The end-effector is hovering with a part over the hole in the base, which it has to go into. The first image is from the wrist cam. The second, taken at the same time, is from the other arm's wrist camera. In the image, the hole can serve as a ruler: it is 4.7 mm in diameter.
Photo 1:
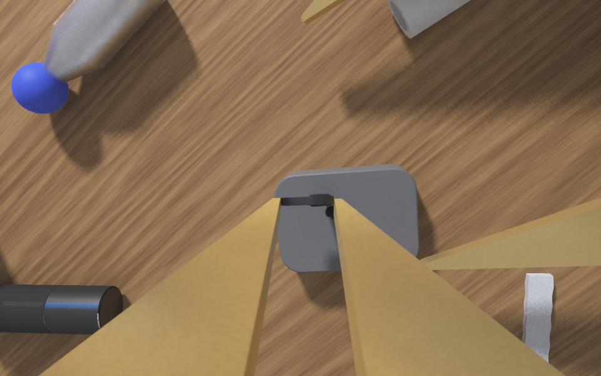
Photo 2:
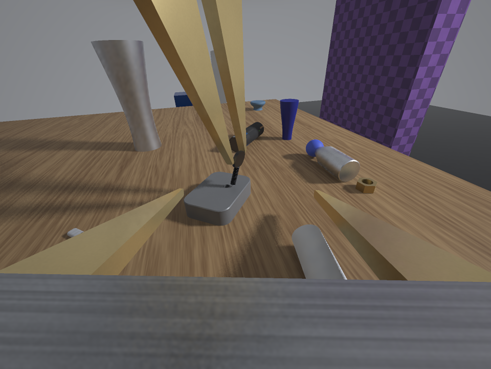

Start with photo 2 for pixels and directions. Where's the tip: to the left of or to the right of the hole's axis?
right
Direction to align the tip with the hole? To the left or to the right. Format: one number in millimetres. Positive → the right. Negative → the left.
-4.7
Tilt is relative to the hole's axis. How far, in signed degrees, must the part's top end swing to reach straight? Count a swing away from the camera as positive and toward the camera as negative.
-8°
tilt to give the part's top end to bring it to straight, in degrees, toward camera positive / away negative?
+8°
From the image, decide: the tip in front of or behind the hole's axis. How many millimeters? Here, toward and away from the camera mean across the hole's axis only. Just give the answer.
in front, 1.5 mm
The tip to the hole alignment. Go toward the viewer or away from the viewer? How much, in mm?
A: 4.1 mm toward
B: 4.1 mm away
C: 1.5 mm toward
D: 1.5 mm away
D
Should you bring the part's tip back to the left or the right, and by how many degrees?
The right, 16°
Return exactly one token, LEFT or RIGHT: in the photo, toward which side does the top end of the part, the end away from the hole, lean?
RIGHT
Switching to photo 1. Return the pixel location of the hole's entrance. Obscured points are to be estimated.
(332, 212)
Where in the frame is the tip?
(327, 199)
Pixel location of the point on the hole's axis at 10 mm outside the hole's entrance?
(330, 219)
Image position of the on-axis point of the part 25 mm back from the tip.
(299, 201)
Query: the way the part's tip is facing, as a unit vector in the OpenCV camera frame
[0.38, 0.01, 0.93]
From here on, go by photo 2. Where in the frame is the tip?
(232, 184)
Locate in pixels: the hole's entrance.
(226, 186)
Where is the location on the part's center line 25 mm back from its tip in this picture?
(240, 151)
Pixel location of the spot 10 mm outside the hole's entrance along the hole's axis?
(225, 174)
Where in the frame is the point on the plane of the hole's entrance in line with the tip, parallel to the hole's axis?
(233, 186)
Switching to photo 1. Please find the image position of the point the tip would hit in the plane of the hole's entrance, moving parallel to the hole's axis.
(328, 198)
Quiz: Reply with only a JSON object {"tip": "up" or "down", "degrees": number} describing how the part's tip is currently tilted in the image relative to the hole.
{"tip": "down", "degrees": 9}
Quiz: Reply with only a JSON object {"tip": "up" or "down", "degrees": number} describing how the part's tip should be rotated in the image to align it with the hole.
{"tip": "up", "degrees": 9}
